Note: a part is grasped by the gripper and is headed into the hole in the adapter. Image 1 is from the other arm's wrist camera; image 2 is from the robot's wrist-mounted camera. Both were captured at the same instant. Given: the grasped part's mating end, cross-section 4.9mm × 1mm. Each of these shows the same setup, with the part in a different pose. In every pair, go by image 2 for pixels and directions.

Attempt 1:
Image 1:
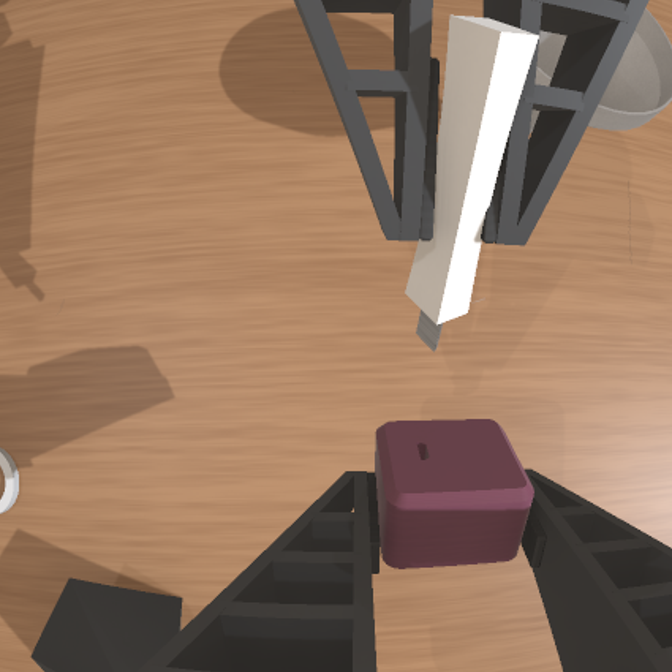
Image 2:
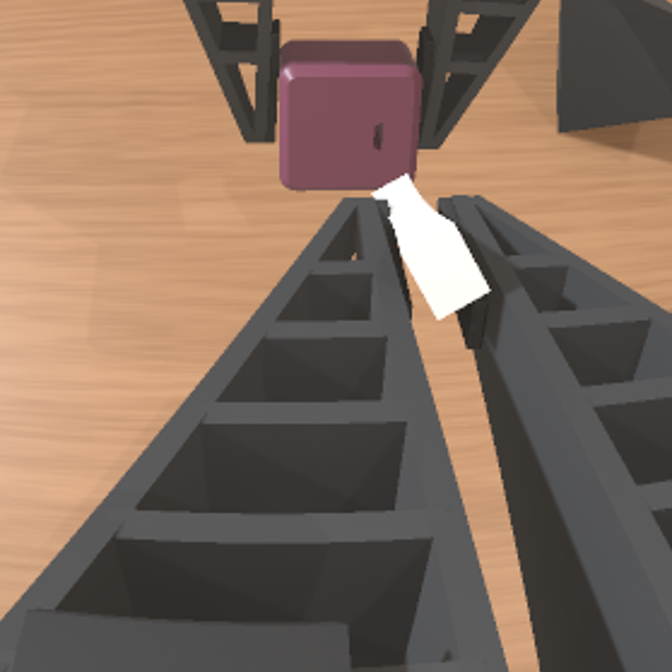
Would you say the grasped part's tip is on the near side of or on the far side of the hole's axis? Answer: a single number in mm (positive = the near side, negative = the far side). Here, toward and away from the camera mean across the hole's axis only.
-1
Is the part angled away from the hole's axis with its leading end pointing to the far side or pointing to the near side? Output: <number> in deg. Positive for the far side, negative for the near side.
21
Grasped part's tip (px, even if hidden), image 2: [396, 198]
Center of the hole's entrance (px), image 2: [378, 137]

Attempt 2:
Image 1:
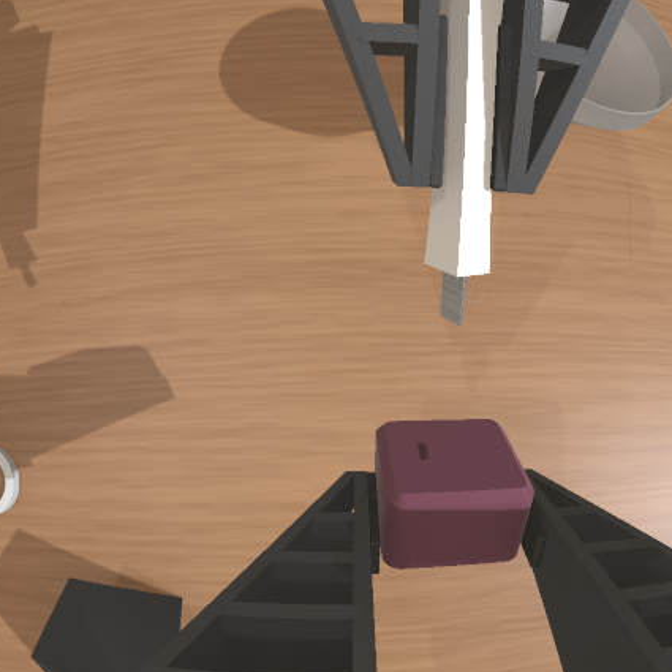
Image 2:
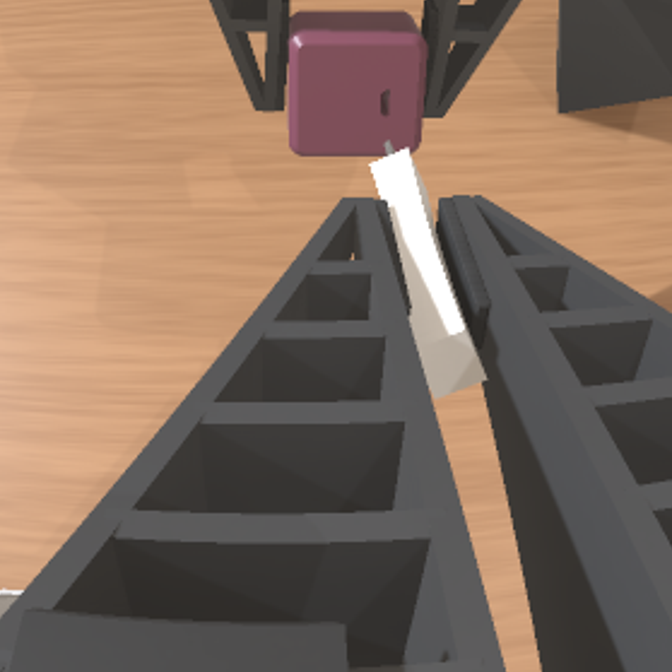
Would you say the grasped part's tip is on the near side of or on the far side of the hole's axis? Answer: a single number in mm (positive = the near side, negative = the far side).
3
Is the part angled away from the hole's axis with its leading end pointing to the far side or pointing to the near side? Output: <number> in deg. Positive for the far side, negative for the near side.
0
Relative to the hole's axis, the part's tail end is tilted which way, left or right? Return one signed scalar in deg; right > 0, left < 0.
0
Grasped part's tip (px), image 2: [391, 152]
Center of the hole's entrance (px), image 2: [384, 103]

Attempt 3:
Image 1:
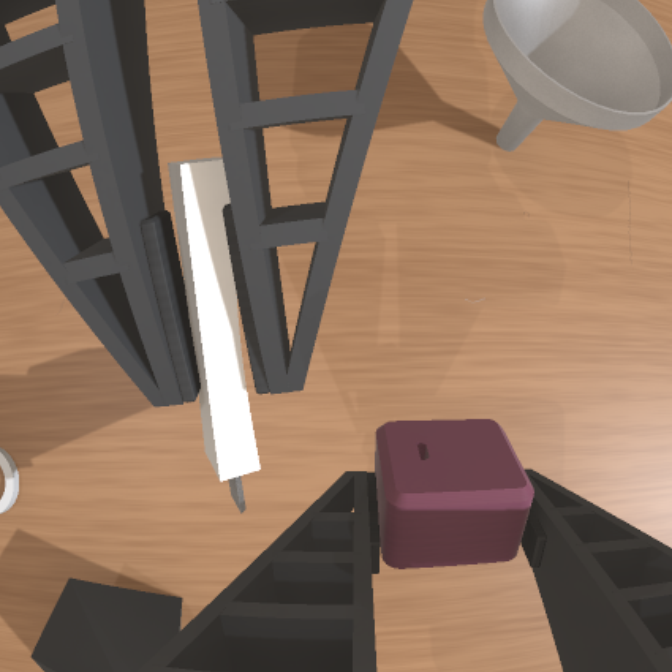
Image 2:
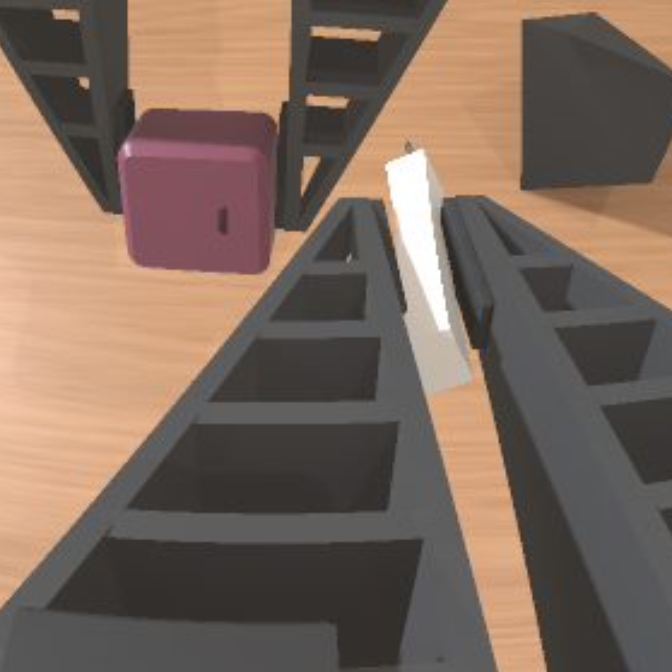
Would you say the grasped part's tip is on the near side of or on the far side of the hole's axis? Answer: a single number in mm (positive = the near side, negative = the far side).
17
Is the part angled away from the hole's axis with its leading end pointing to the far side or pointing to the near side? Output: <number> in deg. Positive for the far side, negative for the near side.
0
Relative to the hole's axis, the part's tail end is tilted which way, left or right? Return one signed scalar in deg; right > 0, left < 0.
0
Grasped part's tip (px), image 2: [412, 153]
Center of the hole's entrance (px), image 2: [222, 221]

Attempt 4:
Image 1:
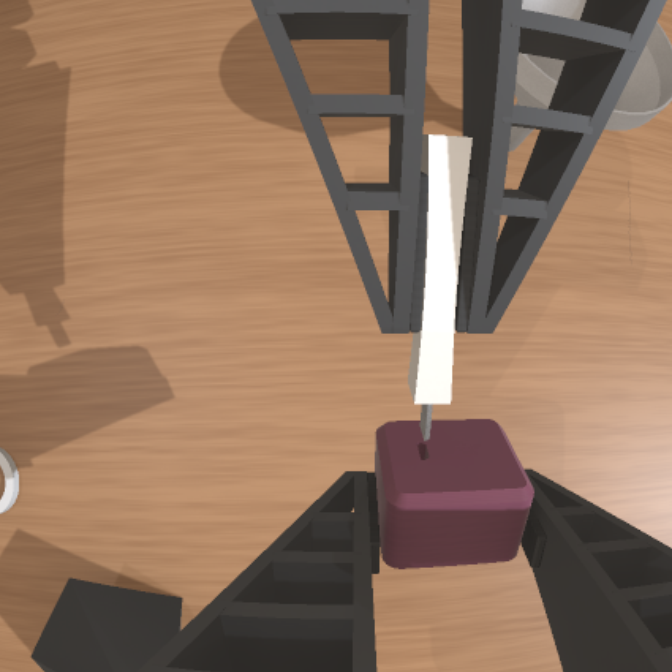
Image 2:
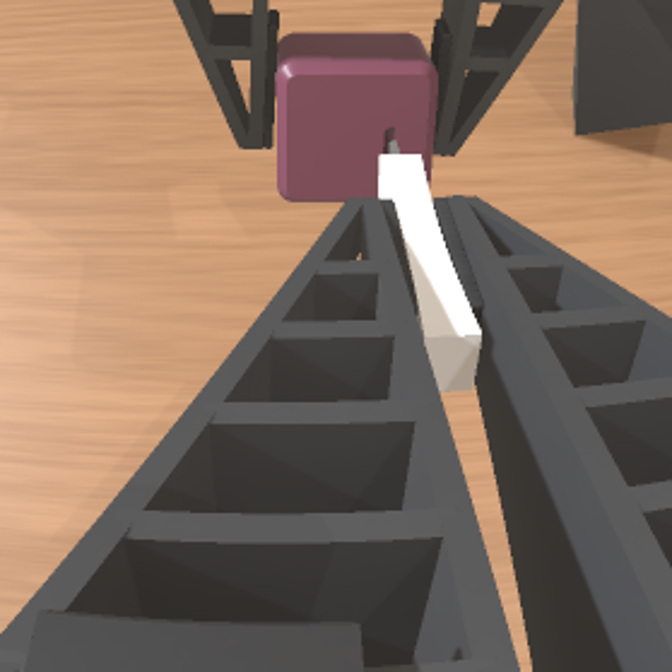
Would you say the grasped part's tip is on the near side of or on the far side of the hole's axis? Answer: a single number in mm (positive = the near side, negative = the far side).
0
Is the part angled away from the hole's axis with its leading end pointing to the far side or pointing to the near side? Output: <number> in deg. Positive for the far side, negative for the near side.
0
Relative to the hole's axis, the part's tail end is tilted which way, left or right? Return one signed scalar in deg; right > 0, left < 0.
0
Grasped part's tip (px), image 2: [391, 152]
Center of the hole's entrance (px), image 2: [388, 142]
